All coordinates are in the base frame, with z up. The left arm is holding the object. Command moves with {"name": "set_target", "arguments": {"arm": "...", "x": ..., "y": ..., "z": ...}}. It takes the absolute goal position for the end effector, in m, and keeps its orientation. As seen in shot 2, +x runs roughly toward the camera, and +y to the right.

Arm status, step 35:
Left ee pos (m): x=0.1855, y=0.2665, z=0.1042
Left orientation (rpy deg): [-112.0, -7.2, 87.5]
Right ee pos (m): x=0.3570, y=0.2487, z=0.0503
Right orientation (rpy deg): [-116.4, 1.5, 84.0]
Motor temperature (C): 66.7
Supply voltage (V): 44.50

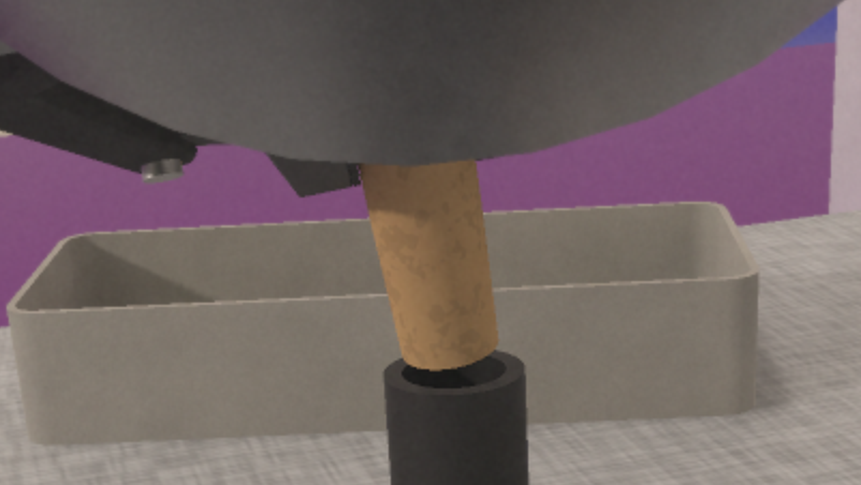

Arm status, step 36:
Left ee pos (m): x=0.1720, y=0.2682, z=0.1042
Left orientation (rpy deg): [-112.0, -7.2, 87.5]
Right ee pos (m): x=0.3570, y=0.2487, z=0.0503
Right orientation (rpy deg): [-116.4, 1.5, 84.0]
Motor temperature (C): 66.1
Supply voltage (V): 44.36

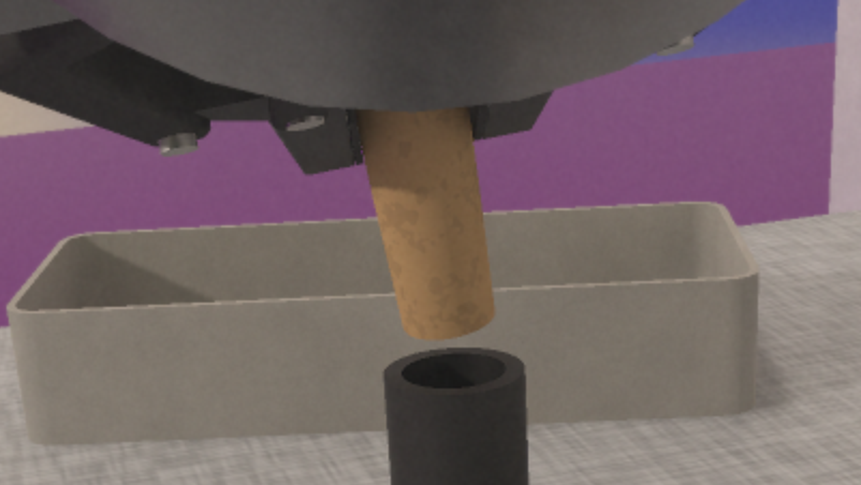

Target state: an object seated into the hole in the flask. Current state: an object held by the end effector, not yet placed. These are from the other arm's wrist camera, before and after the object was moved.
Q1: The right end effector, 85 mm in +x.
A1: {"name": "set_target", "arguments": {"arm": "right", "x": 0.4420, "y": 0.2487, "z": 0.0503}}

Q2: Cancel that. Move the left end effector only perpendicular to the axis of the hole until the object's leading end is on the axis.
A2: {"name": "set_target", "arguments": {"arm": "left", "x": 0.1763, "y": 0.2680, "z": 0.1042}}
